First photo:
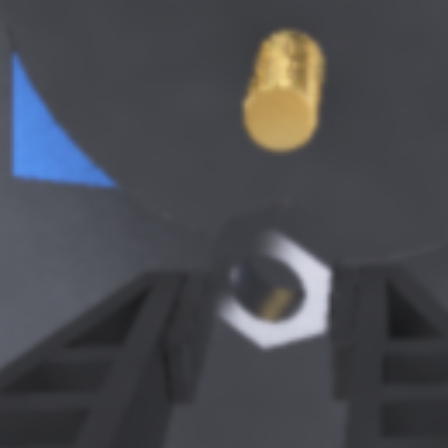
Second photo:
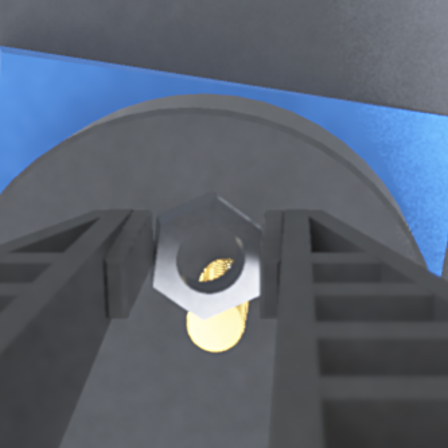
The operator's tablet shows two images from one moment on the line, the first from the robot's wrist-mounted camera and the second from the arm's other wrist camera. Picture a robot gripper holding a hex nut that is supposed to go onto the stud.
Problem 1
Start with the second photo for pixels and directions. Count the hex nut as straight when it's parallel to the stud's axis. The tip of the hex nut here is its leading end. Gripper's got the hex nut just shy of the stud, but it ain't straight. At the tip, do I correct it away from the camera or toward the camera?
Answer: Toward

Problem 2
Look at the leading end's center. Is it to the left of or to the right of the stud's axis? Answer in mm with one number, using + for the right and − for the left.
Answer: -4

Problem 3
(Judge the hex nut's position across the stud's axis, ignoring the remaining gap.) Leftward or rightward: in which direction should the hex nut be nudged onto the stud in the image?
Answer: Rightward

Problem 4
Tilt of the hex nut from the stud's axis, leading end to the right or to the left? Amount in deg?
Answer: 11° left

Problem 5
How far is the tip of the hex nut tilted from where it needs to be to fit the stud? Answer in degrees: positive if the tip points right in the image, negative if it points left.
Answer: -11°

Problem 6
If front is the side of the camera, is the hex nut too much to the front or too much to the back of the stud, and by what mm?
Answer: Too much to the front, 12 mm.

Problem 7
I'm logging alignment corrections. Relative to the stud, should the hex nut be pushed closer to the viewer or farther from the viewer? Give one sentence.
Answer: It should be pushed farther from the viewer.
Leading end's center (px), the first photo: [286, 258]
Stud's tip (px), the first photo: [279, 118]
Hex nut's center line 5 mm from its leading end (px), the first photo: [273, 280]
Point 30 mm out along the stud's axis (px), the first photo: [254, 234]
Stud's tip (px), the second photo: [215, 325]
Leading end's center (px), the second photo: [204, 248]
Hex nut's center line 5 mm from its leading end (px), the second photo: [209, 257]
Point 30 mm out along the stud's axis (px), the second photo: [189, 429]
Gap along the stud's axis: 8 mm
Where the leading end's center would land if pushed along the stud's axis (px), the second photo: [209, 232]
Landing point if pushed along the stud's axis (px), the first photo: [291, 228]

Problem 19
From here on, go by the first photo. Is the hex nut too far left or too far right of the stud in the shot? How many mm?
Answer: Right, 3 mm

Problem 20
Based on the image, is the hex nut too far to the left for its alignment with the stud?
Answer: No
